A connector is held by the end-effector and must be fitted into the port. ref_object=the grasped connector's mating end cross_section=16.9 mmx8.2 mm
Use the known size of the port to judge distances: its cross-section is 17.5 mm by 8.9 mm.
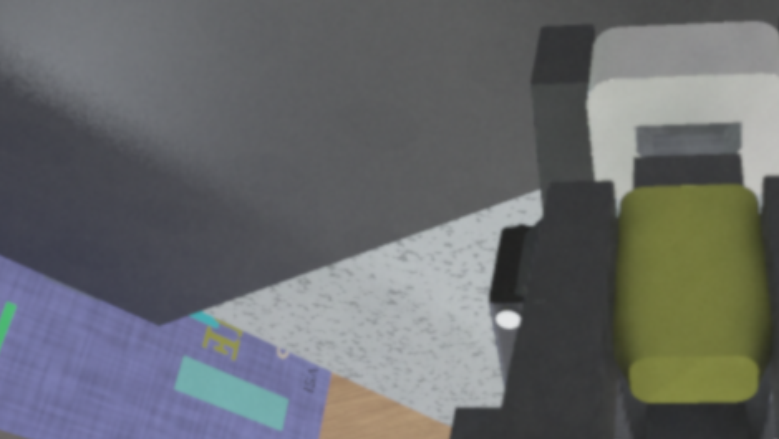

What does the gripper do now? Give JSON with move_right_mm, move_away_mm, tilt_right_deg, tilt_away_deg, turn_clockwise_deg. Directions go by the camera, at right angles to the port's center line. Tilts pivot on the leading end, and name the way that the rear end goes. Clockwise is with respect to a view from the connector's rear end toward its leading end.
{"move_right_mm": 0.3, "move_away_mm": 0.0, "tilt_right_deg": 0, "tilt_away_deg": 0, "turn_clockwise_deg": 0}
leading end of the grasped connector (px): (687, 174)
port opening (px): (688, 145)
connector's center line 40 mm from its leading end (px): (693, 367)
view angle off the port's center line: 36.7°
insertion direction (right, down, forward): [0.04, -0.66, 0.75]
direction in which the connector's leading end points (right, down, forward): [0.04, -0.66, 0.75]
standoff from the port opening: 8 mm
